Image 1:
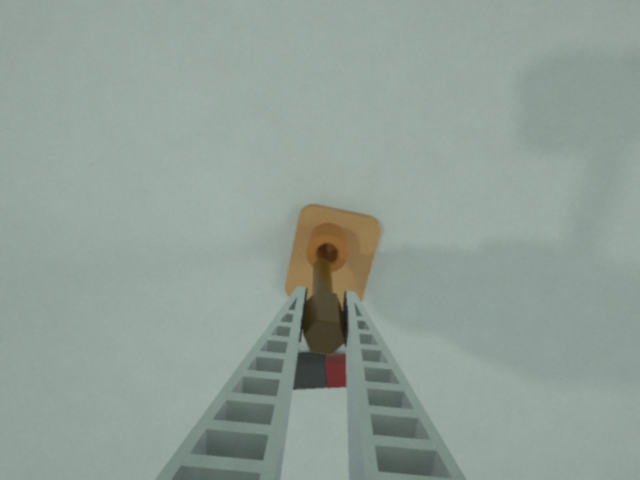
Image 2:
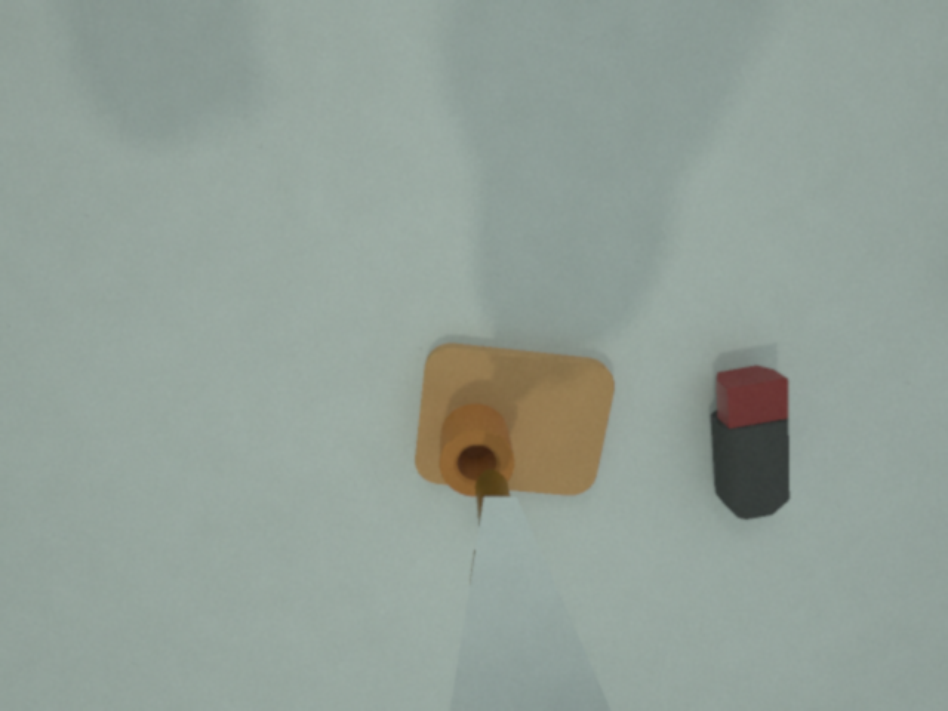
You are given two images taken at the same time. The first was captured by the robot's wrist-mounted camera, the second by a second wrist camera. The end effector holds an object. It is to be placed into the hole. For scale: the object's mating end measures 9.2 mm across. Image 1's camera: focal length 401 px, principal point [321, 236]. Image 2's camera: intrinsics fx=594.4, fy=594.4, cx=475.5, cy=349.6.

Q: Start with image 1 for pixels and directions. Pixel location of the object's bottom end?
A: [321, 262]
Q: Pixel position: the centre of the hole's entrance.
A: [327, 254]
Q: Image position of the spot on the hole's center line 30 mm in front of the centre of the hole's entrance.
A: [325, 280]
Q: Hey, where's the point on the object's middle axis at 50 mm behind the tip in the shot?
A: [323, 315]
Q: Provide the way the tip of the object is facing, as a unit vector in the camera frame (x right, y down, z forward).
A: [-0.02, -0.36, 0.93]
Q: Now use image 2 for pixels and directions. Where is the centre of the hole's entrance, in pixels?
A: [477, 464]
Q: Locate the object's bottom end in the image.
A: [490, 477]
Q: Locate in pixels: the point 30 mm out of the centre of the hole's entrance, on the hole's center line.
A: [482, 524]
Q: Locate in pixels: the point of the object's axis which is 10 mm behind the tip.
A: [492, 494]
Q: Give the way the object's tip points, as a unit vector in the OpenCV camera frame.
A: [-0.05, -0.25, 0.97]
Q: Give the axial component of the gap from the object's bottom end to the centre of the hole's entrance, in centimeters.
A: 0.31 cm
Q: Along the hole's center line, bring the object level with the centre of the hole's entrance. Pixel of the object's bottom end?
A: [489, 471]
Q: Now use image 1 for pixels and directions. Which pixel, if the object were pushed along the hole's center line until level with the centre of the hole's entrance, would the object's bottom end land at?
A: [321, 260]
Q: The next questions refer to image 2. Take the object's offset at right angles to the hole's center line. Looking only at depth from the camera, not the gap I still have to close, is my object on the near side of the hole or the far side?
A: It's on the far side.
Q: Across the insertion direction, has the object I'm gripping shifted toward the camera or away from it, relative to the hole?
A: It has shifted away from the camera.
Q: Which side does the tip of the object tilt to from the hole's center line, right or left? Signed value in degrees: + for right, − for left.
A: -1
